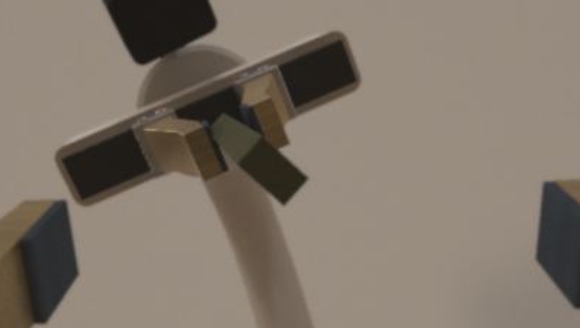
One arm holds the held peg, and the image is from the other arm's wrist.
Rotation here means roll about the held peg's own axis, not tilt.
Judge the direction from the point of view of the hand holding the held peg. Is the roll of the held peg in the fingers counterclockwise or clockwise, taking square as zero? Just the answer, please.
clockwise
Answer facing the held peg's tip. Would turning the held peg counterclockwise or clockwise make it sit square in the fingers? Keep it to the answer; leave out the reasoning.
clockwise
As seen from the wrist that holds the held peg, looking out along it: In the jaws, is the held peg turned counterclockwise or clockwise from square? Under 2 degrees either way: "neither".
clockwise
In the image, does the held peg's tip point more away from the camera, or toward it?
toward
